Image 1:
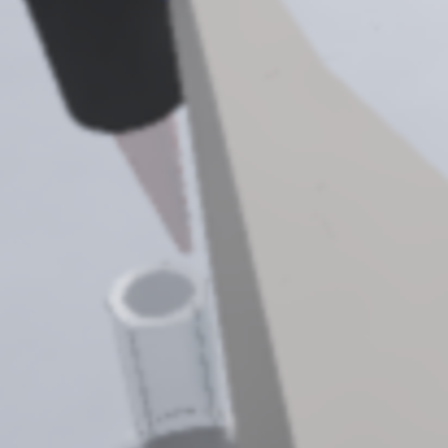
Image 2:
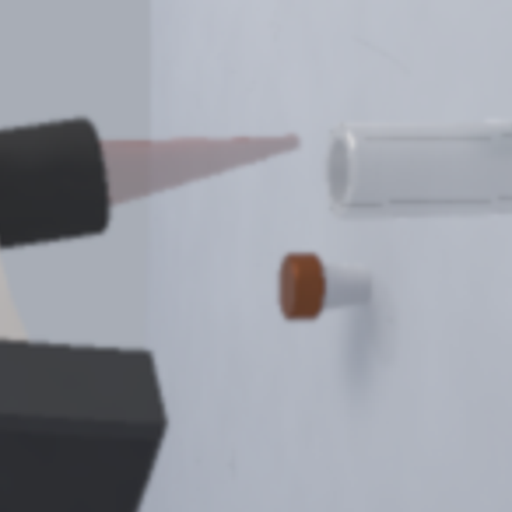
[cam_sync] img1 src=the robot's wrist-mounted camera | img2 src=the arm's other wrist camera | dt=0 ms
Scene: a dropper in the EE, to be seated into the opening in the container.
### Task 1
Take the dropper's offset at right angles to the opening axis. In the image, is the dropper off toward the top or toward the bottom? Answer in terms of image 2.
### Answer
Top
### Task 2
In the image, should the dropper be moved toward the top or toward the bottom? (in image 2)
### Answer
Bottom
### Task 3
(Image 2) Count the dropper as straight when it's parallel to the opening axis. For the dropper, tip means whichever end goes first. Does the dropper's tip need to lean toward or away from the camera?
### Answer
It needs to lean toward the camera.
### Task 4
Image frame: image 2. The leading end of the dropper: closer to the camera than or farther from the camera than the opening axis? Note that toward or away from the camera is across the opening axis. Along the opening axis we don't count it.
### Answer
closer
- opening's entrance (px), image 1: (157, 293)
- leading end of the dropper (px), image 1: (186, 249)
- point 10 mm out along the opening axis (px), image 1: (149, 249)
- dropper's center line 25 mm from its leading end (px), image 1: (150, 144)
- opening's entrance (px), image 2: (338, 171)
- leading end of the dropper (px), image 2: (297, 141)
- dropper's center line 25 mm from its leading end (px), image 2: (162, 164)
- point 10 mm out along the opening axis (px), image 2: (285, 172)
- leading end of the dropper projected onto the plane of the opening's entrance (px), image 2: (343, 141)
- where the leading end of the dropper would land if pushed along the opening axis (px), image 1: (192, 287)
